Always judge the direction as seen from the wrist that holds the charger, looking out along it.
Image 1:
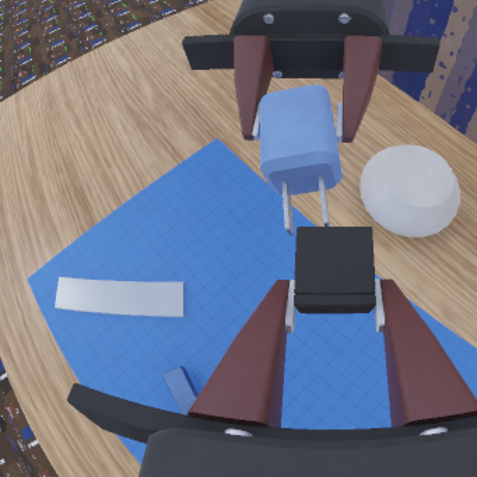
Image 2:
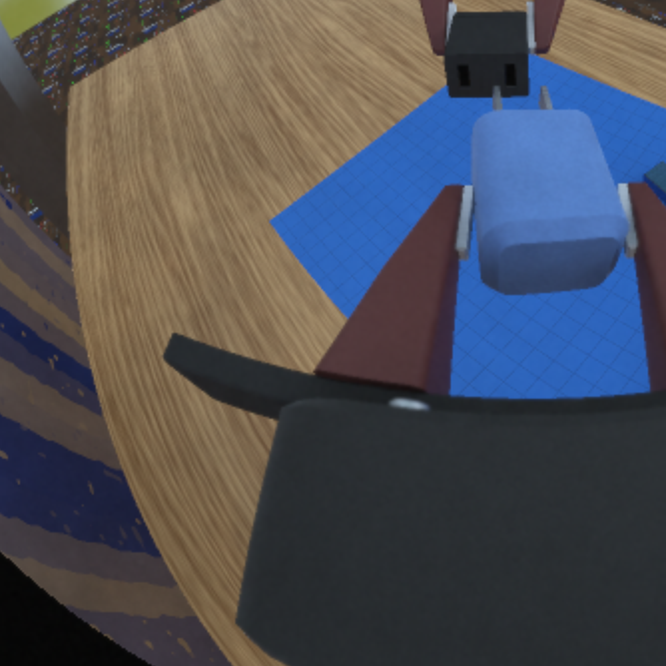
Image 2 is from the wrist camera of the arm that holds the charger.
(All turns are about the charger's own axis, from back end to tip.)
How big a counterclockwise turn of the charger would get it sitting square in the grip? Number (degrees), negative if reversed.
7
